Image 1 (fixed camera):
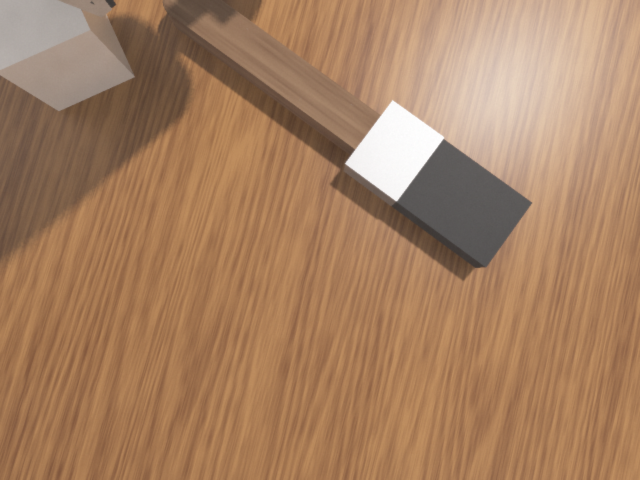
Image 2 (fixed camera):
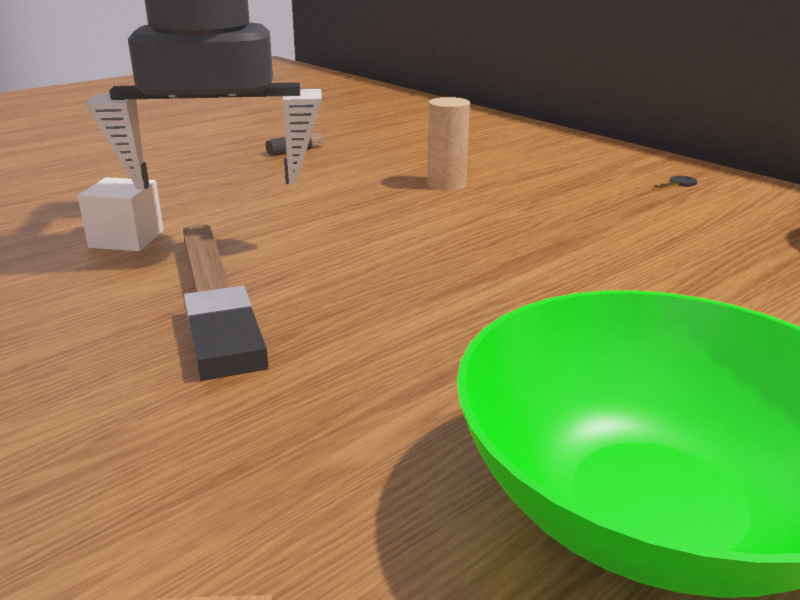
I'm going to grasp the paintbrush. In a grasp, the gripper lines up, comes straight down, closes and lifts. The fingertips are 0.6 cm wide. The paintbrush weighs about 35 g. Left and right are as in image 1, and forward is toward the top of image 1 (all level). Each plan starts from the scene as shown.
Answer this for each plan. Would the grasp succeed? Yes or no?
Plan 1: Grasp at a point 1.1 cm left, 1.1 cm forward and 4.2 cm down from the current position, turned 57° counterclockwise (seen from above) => No
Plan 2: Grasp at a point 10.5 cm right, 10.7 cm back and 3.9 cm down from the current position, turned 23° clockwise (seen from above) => No
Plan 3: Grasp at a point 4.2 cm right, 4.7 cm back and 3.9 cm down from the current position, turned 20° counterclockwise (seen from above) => Yes
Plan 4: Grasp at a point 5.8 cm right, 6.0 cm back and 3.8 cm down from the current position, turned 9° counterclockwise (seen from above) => Yes
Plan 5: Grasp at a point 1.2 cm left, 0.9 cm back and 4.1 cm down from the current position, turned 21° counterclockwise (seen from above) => Yes
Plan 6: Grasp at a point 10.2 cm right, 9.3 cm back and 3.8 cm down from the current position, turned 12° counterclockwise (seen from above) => Yes
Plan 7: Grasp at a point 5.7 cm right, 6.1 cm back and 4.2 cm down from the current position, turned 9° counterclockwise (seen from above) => Yes
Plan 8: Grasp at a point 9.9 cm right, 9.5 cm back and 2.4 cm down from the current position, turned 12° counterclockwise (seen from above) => No
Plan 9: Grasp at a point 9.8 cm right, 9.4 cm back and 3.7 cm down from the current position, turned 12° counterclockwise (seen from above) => Yes
